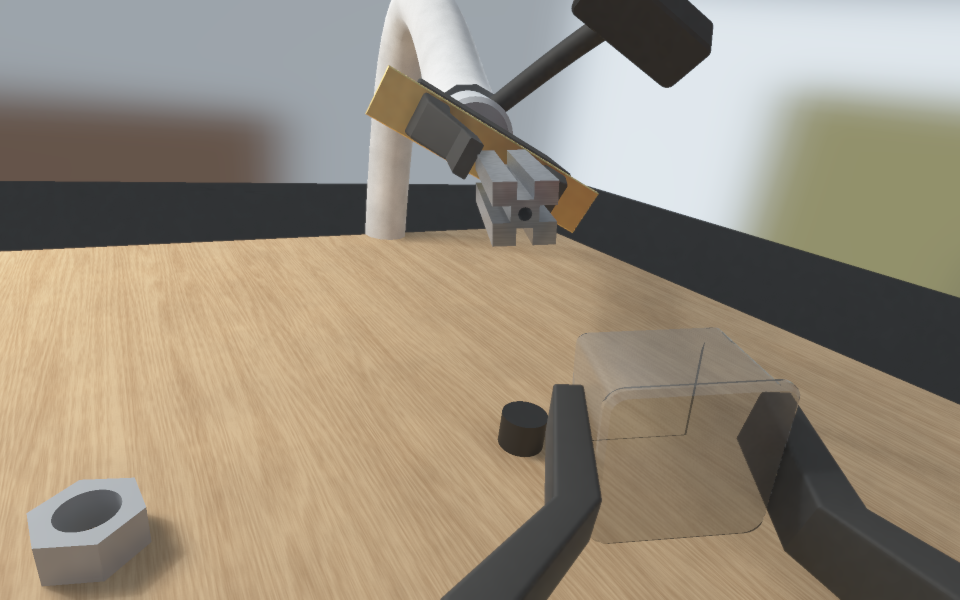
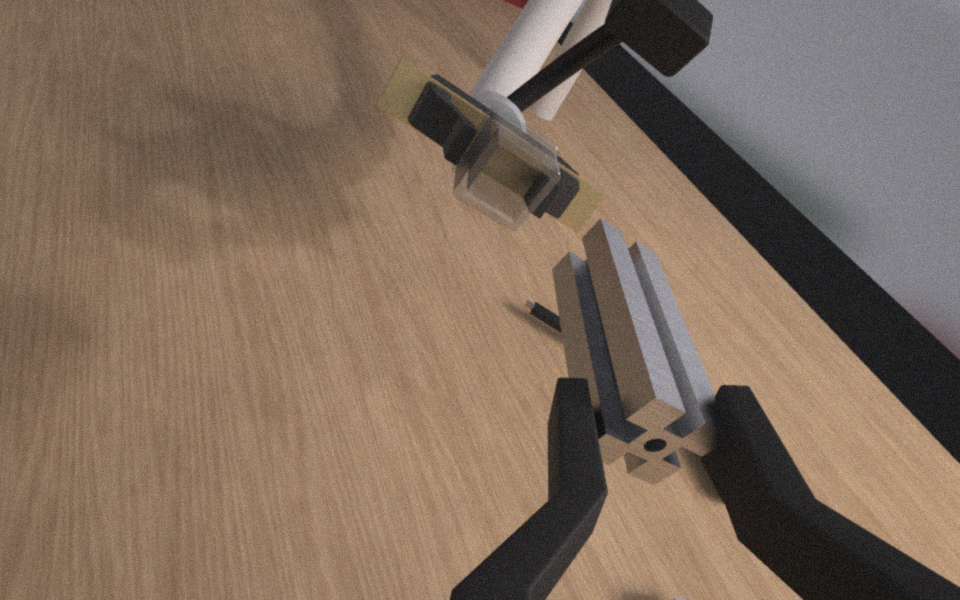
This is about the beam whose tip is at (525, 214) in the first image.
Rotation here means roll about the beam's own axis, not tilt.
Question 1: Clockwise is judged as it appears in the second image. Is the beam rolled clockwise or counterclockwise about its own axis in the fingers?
clockwise
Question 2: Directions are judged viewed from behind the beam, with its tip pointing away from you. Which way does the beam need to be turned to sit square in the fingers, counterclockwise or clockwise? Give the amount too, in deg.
31° counterclockwise
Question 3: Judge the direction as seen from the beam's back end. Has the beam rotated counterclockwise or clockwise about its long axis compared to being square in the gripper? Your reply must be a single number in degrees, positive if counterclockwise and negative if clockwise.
-31
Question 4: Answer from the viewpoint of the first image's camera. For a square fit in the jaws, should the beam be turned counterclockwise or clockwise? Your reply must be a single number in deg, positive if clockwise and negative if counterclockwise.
31
